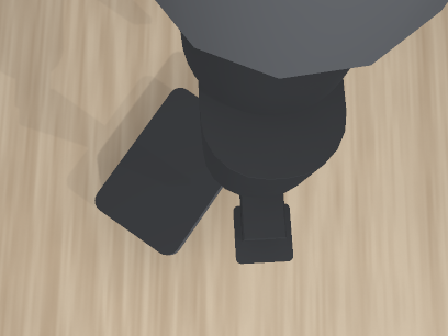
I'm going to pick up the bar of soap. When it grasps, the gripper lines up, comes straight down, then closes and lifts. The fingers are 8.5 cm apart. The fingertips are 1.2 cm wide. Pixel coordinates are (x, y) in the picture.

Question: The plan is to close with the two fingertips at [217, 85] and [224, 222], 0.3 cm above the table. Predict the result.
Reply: It slips out as the fingers close.
